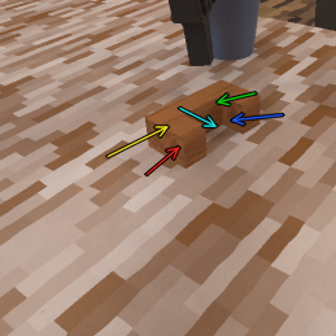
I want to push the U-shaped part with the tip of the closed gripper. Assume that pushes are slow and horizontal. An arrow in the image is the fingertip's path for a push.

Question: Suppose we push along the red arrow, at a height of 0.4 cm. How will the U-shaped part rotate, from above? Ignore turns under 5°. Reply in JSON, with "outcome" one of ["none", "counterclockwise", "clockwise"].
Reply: {"outcome": "none"}
